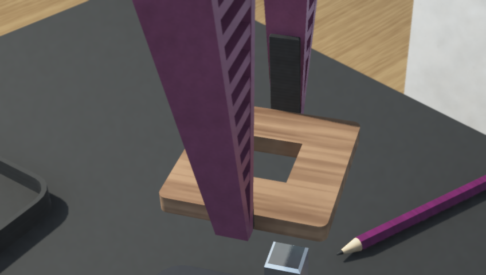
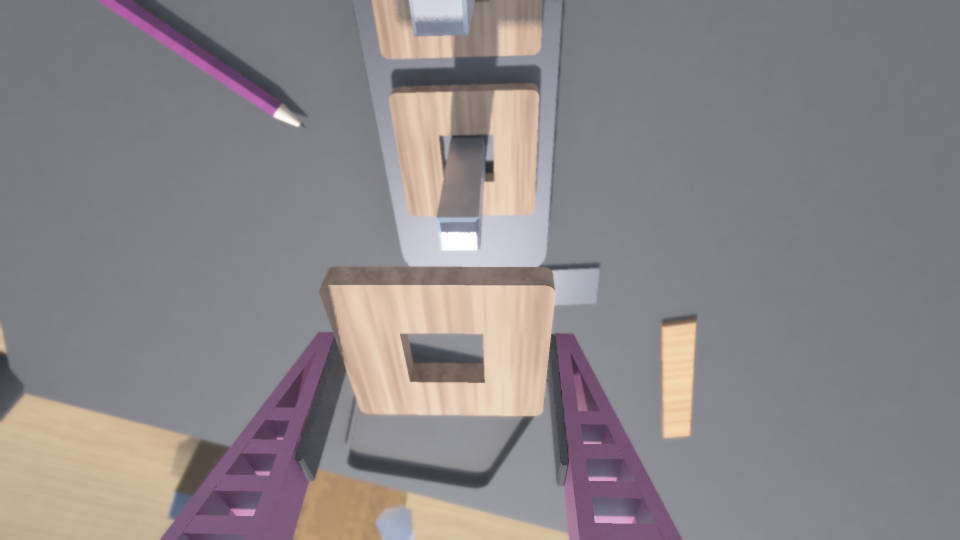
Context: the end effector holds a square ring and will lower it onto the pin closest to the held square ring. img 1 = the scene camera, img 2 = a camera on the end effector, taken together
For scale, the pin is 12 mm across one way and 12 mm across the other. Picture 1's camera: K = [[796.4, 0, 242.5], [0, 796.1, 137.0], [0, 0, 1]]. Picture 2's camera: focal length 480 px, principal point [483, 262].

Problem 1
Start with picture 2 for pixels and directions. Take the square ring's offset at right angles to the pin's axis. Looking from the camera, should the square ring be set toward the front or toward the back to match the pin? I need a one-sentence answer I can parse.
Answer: It should be set toward the front.
